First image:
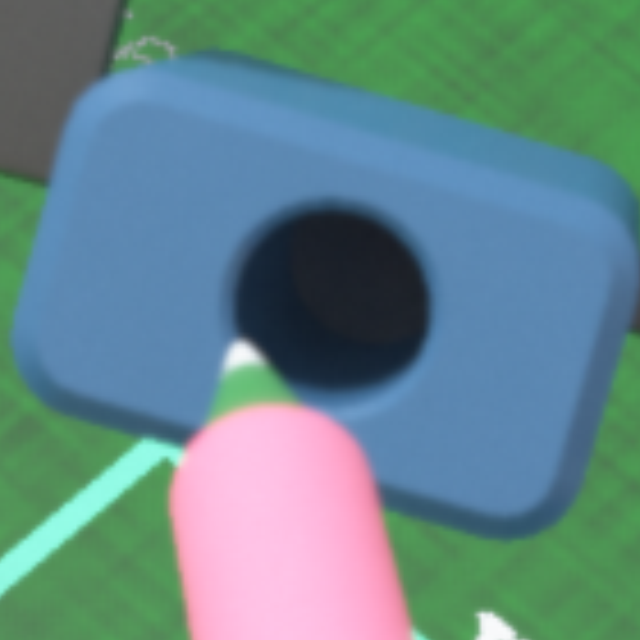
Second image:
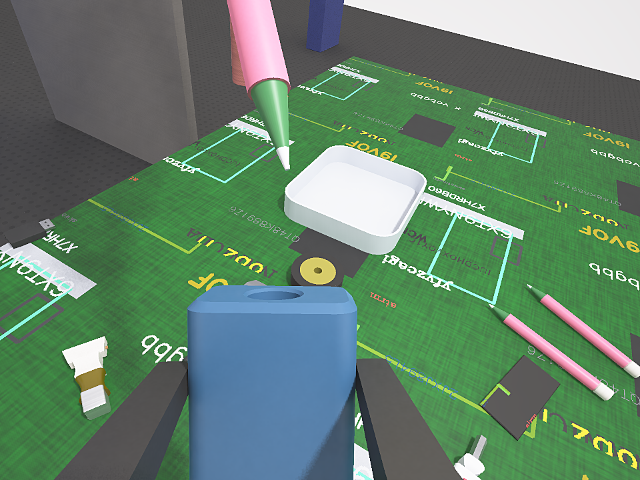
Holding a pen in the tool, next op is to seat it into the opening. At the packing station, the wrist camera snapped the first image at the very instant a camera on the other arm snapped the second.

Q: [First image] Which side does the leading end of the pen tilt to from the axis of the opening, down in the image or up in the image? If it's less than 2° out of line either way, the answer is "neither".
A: Up
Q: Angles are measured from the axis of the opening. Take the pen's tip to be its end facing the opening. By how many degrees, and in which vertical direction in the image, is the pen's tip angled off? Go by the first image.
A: 17° up
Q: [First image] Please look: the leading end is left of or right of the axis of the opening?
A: Left
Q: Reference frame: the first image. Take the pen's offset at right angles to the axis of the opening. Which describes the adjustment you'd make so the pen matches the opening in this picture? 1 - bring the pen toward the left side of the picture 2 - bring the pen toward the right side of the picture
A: 2
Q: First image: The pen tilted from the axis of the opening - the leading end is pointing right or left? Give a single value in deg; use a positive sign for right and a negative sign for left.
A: -9
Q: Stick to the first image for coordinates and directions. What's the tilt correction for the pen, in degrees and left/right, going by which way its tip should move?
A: 9° right
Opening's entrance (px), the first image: (331, 309)
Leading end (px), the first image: (241, 352)
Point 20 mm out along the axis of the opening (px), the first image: (305, 341)
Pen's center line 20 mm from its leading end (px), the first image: (273, 504)
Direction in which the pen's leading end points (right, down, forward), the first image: [-0.19, -0.44, 0.88]
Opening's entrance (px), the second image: (274, 293)
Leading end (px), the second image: (287, 169)
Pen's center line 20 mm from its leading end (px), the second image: (268, 88)
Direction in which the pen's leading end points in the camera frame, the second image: [0.23, 0.96, -0.15]
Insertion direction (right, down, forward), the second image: [-0.01, 1.00, 0.08]
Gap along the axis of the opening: 27.8 mm
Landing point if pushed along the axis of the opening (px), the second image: (286, 292)
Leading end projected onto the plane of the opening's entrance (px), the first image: (284, 307)
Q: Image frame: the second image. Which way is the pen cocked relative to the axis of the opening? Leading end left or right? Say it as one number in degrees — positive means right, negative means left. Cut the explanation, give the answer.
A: +13
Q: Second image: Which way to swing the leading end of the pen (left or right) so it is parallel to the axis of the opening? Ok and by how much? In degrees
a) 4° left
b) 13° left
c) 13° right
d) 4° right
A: b
